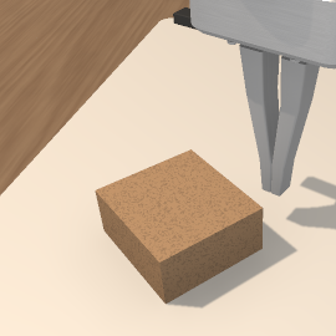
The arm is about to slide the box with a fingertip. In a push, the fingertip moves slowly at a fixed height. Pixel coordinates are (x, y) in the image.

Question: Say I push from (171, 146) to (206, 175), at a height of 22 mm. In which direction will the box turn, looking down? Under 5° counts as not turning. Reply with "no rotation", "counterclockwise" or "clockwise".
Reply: clockwise

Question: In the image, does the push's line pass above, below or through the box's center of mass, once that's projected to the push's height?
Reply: Above it

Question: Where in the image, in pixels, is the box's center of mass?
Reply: (179, 219)

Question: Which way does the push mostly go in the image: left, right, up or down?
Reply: right
